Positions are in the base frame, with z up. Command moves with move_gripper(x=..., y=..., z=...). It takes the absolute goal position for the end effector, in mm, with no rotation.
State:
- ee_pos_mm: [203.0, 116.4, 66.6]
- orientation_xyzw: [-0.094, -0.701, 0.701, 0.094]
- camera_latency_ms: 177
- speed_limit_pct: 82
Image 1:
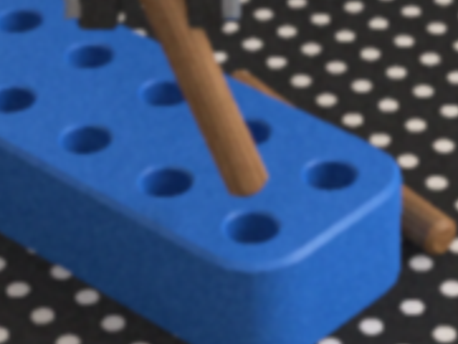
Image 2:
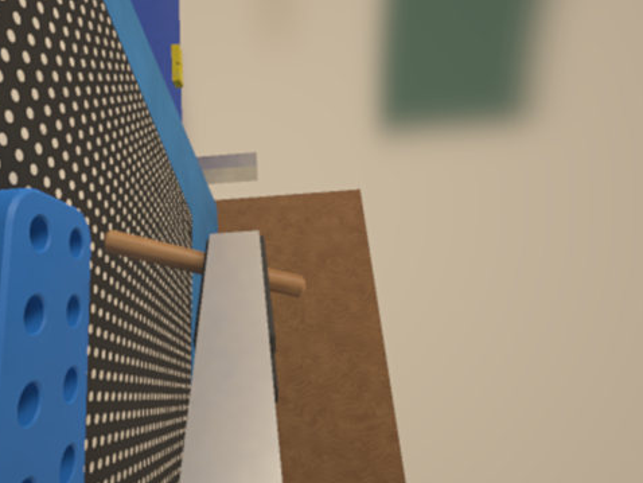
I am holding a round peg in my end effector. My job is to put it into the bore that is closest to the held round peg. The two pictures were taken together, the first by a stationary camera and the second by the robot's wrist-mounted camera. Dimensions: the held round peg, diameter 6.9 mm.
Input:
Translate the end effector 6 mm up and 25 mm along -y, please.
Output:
move_gripper(x=203.0, y=91.4, z=72.6)
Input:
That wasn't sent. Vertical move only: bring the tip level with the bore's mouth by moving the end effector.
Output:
move_gripper(x=203.0, y=116.4, z=58.6)
